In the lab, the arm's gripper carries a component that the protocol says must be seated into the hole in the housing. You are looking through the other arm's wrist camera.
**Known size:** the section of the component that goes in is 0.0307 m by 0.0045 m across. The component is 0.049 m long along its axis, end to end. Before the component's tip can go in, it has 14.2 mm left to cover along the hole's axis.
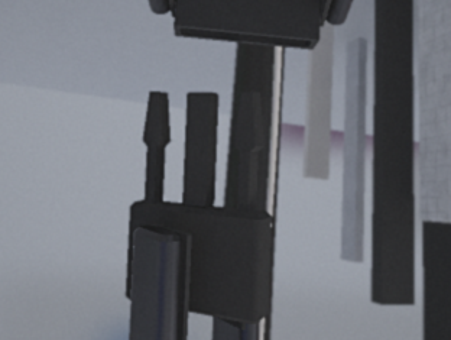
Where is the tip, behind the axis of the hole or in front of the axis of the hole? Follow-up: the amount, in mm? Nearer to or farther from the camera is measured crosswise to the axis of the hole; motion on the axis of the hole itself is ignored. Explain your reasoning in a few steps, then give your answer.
Tip at [203, 92], hole at [246, 38]
Gap along the axis ≈ 14.2 mm
Pushed straight in, it lands at [208, 34]
Its miss has a component of 0.0 px toward the viewer
Scale that way ≈ 1.31 px/mm
Offset = 0.0 / 1.31 = 0.0 mm
Answer: 0.0 mm

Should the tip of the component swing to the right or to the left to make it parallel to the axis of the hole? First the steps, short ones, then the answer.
Tip at [203, 92]
30 mm back along its center line: [197, 222]
If it were straight, that would be at [190, 223]
The difference has a component of 6.0 px to the right
At about 4.44 px/mm, that's 6.0 / 4.44 = 1.4 mm
Its back end leans asin(1.4 / 30) = 3° that way, so its tip points to the left
Answer: right

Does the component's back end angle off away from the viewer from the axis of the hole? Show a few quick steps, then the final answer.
If it were straight, the component would be seen about 78° from end-on
It's seen about 86° from end-on
Its back end leans 86 - 78 = 8° away from the viewer, so its tip points toward the viewer
Answer: yes

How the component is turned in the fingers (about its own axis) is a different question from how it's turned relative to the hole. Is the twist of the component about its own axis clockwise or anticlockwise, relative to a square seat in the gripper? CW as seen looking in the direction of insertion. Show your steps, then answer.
Across its tip, its midline runs from [153, 91] to [257, 92]
Square in the fingers, that would run from [172, 93] to [239, 90]
So it's rolled about 26° clockwise
Answer: clockwise

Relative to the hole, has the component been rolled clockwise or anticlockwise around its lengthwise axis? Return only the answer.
anticlockwise

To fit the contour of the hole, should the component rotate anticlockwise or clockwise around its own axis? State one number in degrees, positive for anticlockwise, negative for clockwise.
-29

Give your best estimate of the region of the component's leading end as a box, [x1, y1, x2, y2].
[148, 91, 260, 93]

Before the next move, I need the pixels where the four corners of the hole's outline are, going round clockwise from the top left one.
[179, 27], [312, 41], [308, 47], [180, 35]

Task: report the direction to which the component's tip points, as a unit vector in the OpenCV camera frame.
[0.03, -1.00, 0.08]

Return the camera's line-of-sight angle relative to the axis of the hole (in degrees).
72°

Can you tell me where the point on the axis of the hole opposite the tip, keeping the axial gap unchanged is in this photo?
[241, 95]

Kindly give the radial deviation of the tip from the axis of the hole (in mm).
9.1 mm
